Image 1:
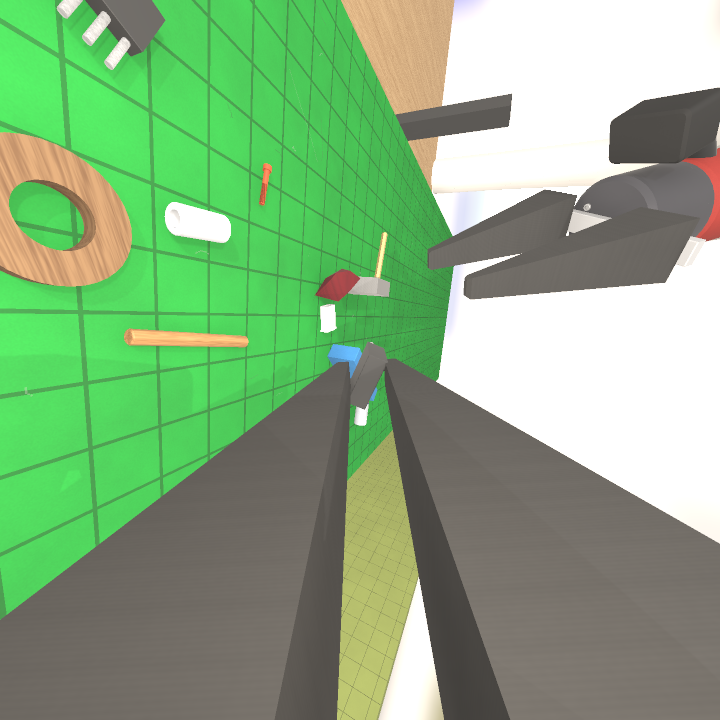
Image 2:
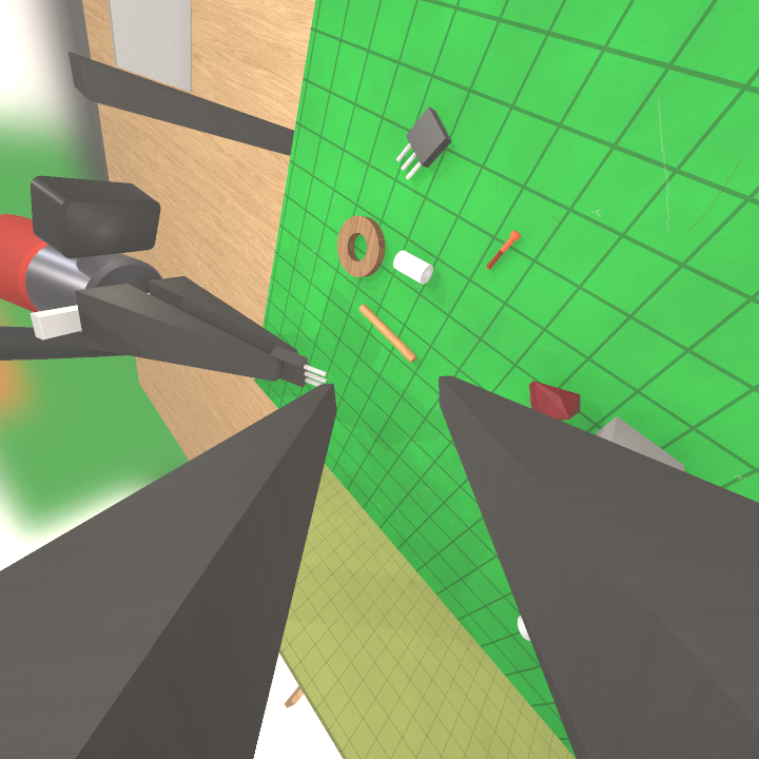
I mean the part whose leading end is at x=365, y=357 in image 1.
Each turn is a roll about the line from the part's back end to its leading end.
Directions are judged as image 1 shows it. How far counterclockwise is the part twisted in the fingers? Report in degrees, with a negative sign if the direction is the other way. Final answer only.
-27.5
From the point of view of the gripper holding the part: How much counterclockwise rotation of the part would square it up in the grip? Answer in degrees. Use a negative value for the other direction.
27.5
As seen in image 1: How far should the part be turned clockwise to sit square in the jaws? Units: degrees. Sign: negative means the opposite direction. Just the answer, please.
-27.5
